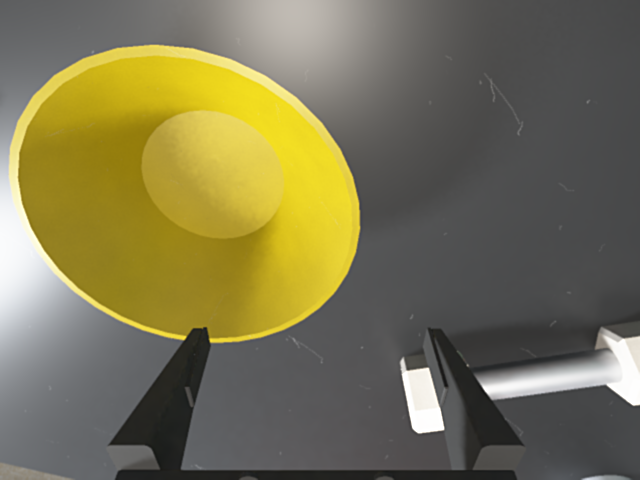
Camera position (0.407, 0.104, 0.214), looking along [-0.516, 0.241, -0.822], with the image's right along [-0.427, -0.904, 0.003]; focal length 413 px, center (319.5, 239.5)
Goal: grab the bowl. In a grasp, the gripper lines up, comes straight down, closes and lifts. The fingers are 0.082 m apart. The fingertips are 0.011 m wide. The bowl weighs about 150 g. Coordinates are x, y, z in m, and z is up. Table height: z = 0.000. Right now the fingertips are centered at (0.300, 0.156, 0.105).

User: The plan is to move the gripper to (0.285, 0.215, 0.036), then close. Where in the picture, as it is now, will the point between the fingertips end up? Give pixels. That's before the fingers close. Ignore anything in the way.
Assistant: (235, 290)

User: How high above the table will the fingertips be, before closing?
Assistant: 0.036 m

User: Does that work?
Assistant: No.

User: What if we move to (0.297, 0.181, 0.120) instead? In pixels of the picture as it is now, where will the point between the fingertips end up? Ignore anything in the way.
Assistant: (259, 390)

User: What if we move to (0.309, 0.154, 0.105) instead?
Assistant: (311, 316)
